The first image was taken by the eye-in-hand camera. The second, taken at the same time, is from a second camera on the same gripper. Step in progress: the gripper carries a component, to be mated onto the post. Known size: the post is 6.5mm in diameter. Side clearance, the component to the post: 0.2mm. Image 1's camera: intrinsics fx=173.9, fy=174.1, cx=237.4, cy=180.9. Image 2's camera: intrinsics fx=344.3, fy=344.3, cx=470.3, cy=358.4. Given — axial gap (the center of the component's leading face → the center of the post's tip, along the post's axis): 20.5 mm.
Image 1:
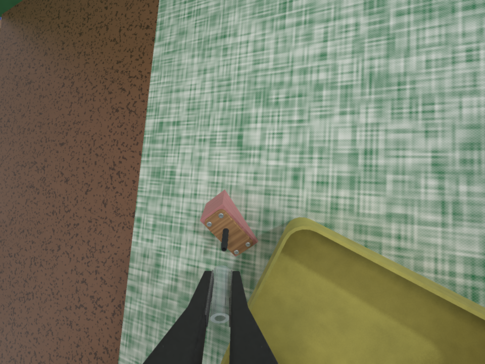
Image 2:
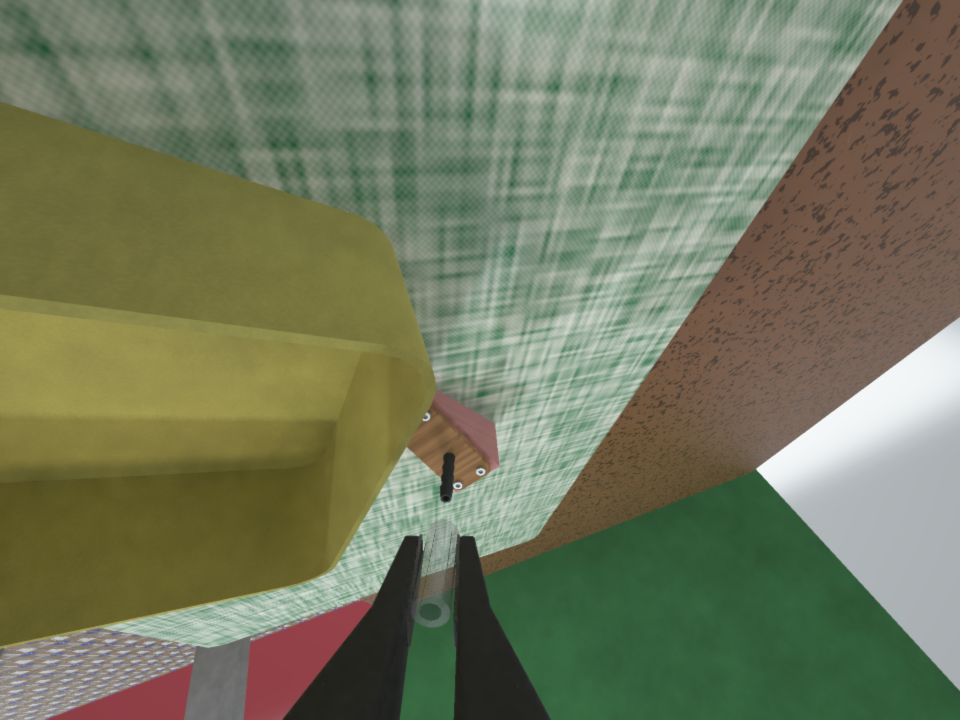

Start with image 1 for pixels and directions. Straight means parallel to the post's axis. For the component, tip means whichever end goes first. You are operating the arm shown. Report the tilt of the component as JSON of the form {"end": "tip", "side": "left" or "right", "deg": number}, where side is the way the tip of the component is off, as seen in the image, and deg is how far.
{"end": "tip", "side": "left", "deg": 4}
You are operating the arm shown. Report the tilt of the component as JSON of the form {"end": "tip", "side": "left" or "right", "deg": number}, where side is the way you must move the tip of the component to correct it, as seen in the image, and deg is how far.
{"end": "tip", "side": "right", "deg": 4}
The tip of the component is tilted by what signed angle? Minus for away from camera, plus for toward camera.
+9°
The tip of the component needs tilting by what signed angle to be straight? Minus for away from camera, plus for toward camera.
-9°
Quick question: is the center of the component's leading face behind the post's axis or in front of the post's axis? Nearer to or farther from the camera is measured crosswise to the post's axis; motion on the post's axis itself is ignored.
behind
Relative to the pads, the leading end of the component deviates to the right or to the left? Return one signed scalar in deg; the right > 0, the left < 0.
-3
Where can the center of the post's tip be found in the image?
x=223, y=249
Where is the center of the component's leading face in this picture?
x=221, y=270
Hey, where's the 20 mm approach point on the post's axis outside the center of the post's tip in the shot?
x=222, y=266
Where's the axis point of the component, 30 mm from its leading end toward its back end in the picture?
x=220, y=312
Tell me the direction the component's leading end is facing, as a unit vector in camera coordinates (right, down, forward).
[-0.05, -0.46, 0.89]
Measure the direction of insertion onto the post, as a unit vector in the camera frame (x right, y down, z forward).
[0.00, -0.32, 0.95]
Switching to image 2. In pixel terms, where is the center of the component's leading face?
x=443, y=532
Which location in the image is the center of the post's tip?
x=445, y=498
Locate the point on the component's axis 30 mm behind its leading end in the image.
x=432, y=602
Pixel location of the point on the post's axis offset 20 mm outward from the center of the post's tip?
x=442, y=536
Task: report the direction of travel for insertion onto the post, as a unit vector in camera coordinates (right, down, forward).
[0.00, -0.41, 0.91]
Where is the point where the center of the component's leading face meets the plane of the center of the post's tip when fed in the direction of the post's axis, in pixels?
x=446, y=493
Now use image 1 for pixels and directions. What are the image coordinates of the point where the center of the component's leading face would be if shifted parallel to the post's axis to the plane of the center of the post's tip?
x=223, y=252
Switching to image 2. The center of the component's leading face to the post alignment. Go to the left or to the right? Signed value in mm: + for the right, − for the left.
-0.2
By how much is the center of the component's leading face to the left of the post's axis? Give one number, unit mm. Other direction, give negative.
-0.2
